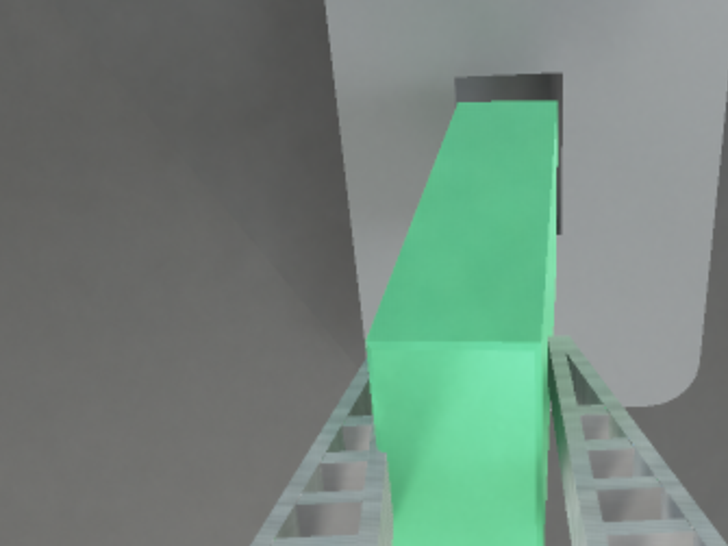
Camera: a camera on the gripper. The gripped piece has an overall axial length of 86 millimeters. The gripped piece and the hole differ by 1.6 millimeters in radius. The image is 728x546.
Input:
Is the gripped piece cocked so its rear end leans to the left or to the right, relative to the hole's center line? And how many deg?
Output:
6° left
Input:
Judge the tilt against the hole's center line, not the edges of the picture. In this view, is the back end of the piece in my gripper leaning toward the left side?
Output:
Yes
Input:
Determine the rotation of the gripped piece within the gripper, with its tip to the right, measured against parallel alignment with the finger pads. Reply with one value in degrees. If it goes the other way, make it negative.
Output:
6
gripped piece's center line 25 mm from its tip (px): (499, 238)
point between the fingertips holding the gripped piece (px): (473, 362)
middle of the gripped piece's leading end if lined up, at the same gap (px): (515, 196)
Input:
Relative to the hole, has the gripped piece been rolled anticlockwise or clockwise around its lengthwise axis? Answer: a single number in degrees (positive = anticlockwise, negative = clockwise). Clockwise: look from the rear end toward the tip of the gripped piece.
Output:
0
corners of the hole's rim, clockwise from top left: (454, 77), (563, 72), (561, 234), (462, 239)
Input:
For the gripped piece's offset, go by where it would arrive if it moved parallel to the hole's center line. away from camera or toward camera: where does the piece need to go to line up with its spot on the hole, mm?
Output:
away from camera, 2 mm
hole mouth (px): (510, 159)
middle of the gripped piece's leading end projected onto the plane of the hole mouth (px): (504, 148)
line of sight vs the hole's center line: 21°
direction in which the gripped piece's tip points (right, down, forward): [0.08, -0.52, 0.85]
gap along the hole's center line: 17 mm
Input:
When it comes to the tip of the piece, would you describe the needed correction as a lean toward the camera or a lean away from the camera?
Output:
Toward
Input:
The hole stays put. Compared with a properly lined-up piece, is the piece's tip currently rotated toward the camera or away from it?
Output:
The tip is rotated 4° away from the camera.
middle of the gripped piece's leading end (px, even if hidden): (509, 184)
